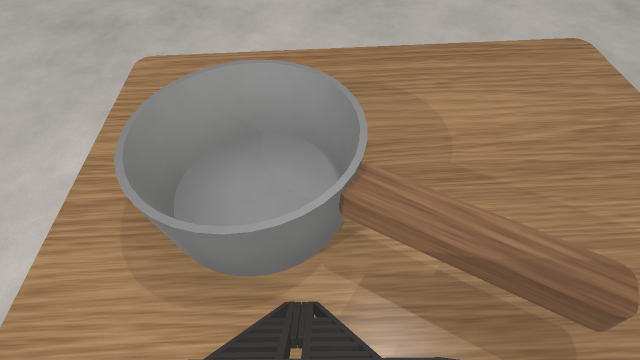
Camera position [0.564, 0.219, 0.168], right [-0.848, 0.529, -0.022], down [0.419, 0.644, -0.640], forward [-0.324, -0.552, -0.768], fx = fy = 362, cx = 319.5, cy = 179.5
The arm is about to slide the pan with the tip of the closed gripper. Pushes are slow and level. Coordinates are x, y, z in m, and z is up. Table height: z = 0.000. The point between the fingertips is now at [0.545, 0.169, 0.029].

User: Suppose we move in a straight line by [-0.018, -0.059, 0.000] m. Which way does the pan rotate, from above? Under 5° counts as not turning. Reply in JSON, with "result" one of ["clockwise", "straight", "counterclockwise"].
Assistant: {"result": "straight"}
